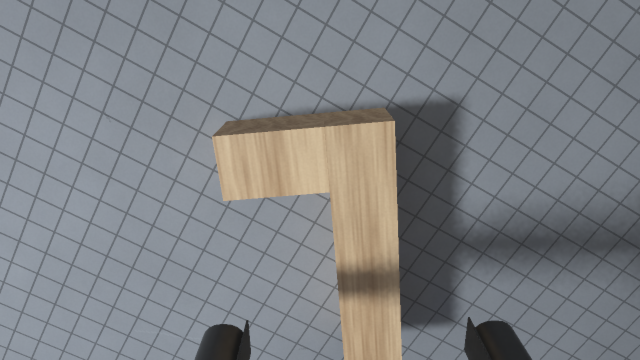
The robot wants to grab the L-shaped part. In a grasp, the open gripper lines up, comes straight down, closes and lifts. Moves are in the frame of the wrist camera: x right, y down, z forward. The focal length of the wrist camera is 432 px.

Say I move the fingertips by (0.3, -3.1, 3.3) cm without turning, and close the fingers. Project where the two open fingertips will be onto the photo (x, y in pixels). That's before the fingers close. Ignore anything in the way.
(270, 223) and (442, 221)

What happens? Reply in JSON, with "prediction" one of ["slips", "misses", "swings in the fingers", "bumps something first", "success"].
{"prediction": "success"}

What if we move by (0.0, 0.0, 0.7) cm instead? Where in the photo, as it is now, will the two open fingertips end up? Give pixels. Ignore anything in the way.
(253, 328) and (458, 325)

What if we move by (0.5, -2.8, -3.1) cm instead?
(249, 265) and (533, 261)
